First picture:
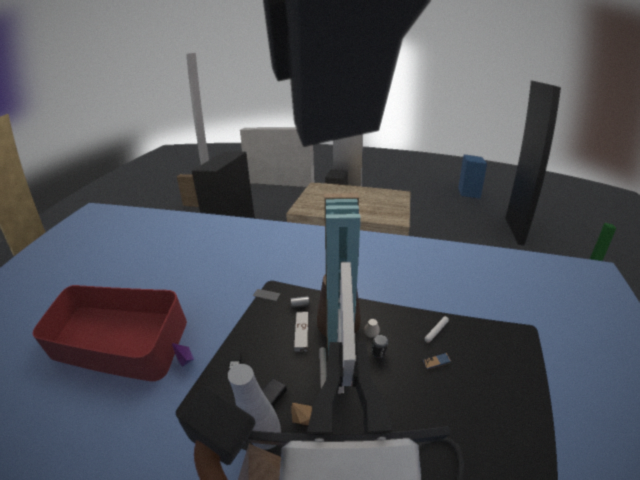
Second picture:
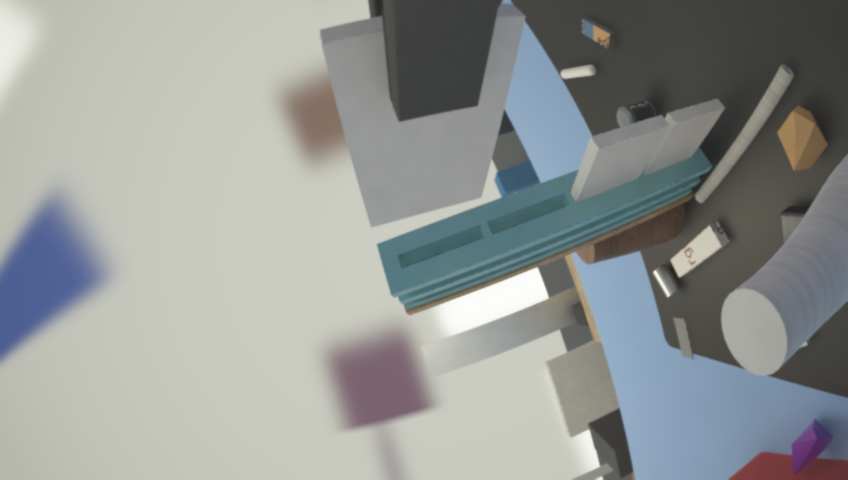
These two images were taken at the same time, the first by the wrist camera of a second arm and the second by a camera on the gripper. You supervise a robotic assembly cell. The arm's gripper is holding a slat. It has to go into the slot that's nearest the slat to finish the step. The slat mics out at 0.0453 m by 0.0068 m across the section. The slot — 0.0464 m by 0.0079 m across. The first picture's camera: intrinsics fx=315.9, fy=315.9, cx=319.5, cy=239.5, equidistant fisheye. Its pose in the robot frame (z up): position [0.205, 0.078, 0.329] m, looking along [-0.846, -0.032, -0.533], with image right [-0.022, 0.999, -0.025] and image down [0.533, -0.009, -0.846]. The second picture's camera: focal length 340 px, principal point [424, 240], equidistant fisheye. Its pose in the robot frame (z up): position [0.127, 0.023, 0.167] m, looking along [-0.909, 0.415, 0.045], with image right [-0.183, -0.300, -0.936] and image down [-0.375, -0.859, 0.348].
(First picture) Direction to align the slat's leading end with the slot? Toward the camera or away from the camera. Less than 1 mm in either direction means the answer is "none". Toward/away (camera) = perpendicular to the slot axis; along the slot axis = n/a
none
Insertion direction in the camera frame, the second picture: [0.18, 0.37, 0.91]

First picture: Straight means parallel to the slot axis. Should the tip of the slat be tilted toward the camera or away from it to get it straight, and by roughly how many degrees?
Away from the camera, 11°

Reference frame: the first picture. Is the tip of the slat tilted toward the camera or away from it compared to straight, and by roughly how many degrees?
Toward the camera, 11°
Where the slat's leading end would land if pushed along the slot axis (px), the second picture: [441, 247]
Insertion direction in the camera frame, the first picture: [0.02, -0.53, 0.85]
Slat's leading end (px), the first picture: [344, 281]
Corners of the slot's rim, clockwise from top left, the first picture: [339, 227], [348, 227], [346, 269], [338, 269]
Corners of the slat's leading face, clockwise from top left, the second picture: [367, 213], [475, 184], [481, 198], [371, 228]
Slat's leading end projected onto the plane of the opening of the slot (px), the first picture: [342, 249]
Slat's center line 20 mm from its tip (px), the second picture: [425, 175]
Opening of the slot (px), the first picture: [343, 249]

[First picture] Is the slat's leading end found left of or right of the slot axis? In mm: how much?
0 mm
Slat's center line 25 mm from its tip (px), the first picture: [345, 307]
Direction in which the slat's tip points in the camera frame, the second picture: [0.00, 0.43, 0.90]
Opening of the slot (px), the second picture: [441, 246]
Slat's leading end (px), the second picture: [425, 205]
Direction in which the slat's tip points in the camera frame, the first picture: [0.02, -0.68, 0.73]
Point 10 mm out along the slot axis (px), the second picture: [438, 239]
